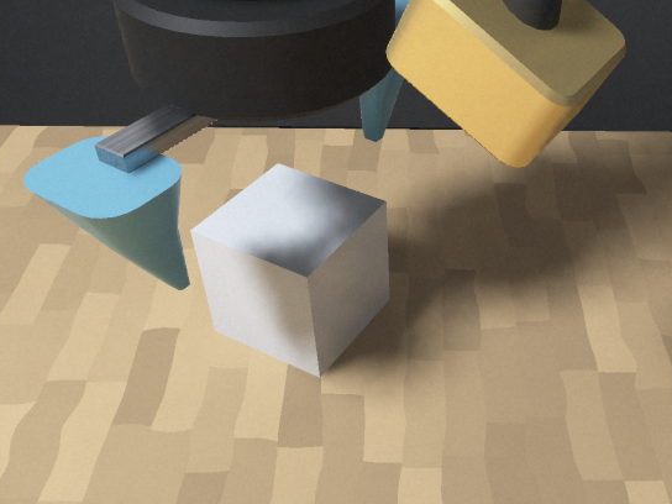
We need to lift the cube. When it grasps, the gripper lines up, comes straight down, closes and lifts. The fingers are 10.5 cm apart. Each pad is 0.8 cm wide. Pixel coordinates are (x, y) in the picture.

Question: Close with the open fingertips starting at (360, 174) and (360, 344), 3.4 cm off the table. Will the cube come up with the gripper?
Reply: No.
